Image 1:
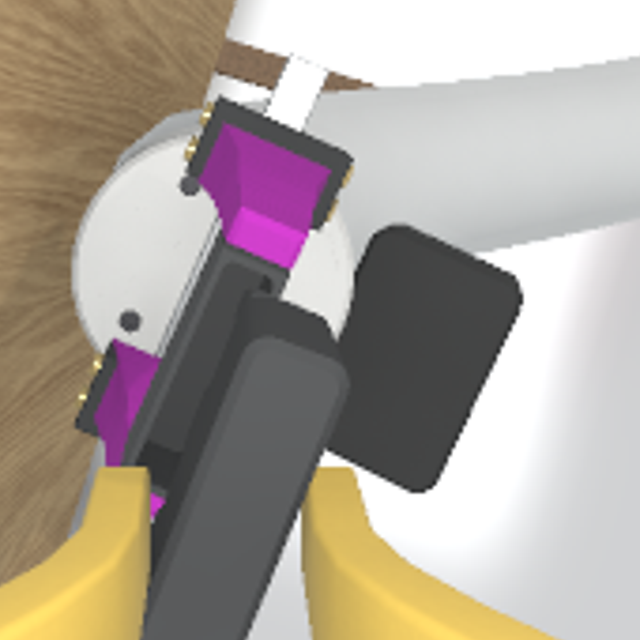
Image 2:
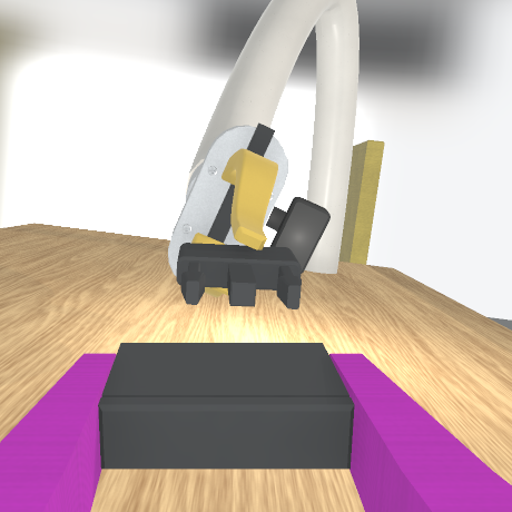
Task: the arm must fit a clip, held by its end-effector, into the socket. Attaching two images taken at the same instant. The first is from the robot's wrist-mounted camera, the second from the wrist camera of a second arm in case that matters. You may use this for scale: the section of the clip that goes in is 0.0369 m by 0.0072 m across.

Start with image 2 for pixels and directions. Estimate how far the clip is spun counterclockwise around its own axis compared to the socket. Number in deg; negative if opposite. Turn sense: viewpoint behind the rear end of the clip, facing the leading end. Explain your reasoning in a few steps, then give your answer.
Across its leading end, its midline runs from (186, 292) to (300, 297)
Matched to the socket, that would run from (186, 295) to (300, 295)
So it's rolled about 3° counterclockwise
Answer: 3
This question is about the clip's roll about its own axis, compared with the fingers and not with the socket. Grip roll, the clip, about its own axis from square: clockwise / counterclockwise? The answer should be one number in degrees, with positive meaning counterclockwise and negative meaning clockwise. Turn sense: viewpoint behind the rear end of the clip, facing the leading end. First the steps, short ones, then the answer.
Across its leading end, its midline runs from (186, 292) to (300, 297)
Square in the fingers, that would run from (190, 272) to (294, 317)
So it's rolled about 21° clockwise
Answer: -21
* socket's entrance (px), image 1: (202, 378)
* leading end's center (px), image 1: (223, 422)
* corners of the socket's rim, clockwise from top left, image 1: (227, 258), (277, 280), (179, 496), (129, 475)
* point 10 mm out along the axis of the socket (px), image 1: (201, 395)
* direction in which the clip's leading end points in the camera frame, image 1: [0.00, -0.14, 0.99]
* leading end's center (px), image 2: (243, 295)
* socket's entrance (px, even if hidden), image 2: (221, 368)
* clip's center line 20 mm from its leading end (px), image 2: (239, 276)
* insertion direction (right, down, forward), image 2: [0.00, 0.22, -0.97]
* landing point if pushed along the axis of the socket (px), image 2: (258, 367)
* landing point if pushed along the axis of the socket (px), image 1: (224, 335)
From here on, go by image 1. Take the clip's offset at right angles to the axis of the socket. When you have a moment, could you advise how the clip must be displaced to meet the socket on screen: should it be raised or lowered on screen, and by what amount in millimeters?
Lowered, 6.9 mm
